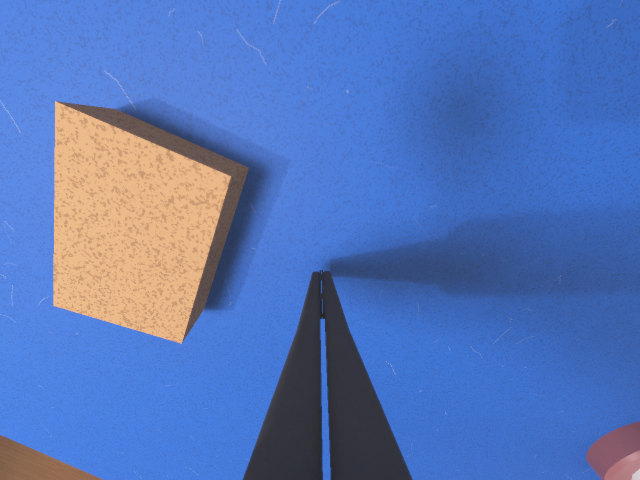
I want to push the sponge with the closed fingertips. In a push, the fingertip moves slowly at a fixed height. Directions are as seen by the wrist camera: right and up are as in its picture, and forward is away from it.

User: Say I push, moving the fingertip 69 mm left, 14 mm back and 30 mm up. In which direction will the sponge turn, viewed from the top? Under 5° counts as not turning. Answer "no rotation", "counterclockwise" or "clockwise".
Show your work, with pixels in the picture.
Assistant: The push goes from (321, 279) to (192, 226).
In the picture, it goes mostly left.
The center of mass is at (151, 236).
The push's line passes above the center of mass.
Pushing left, above the center of mass, turns it counterclockwise.
Answer: counterclockwise

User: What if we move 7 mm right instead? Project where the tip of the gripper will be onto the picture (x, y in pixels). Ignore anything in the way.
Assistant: (333, 279)

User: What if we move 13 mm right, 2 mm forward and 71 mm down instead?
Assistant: (343, 396)
